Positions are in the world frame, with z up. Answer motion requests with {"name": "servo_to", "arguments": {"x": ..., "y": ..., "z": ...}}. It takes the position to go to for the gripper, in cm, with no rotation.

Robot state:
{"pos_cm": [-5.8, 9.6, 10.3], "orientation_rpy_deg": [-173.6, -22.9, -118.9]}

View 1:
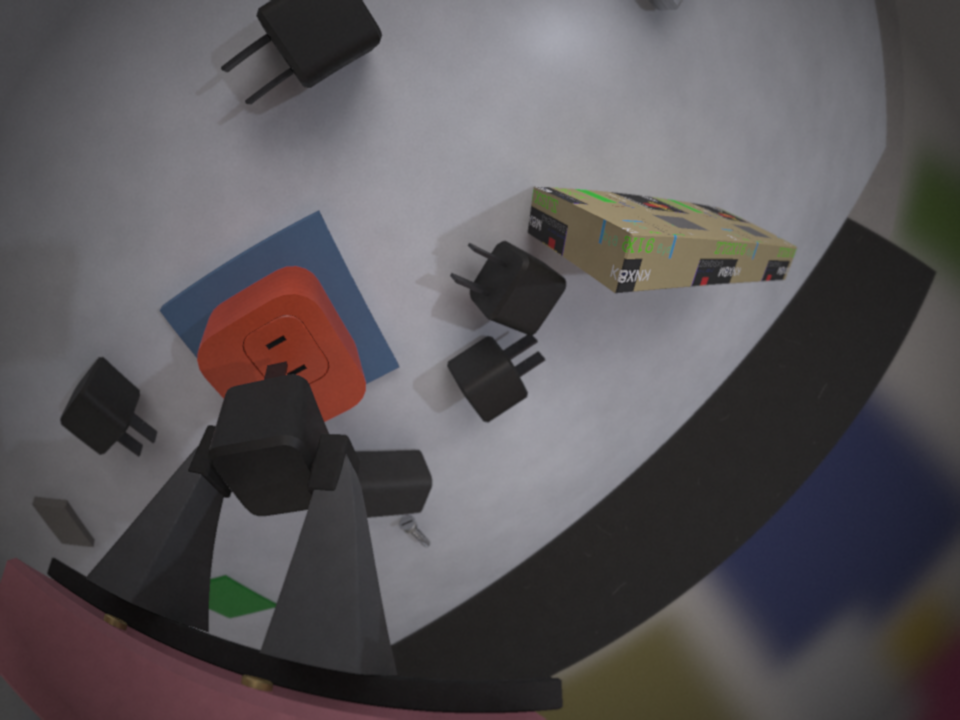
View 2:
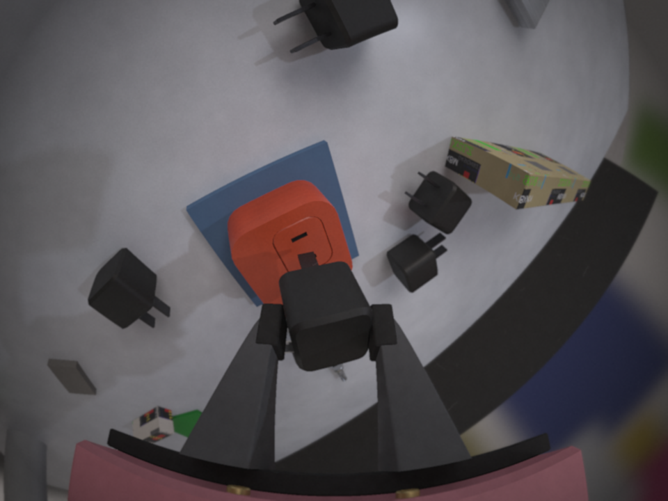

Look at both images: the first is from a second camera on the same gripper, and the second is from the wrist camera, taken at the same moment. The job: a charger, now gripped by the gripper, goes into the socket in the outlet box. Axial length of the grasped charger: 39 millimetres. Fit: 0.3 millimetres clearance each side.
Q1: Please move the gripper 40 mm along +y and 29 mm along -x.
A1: {"name": "servo_to", "arguments": {"x": -8.7, "y": 13.6, "z": 10.3}}
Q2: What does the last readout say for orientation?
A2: [-173.6, -22.9, -118.9]
